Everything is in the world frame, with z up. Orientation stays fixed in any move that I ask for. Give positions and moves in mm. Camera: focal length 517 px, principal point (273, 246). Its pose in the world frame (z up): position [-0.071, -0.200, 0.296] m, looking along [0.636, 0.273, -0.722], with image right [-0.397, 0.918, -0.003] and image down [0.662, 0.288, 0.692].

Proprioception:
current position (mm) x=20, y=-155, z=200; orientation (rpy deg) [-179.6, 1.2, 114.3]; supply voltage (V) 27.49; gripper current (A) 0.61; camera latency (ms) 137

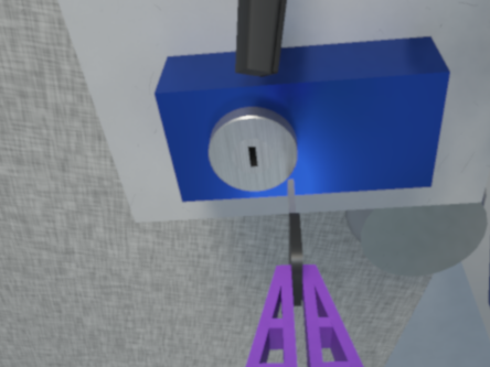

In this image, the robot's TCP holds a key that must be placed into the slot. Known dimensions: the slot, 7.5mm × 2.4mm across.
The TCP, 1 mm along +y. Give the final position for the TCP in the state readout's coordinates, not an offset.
x=20, y=-154, z=200
